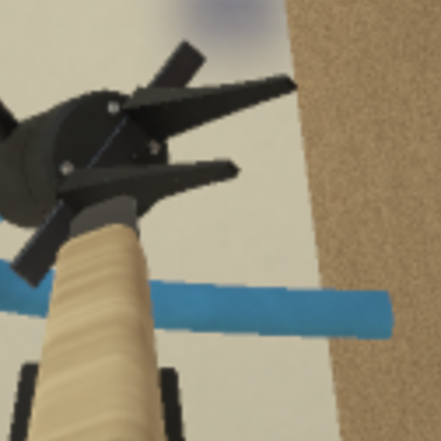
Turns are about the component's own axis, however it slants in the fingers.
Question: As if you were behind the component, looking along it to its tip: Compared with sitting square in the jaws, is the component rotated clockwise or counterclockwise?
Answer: Counterclockwise

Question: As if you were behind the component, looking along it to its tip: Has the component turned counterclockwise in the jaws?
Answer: Yes
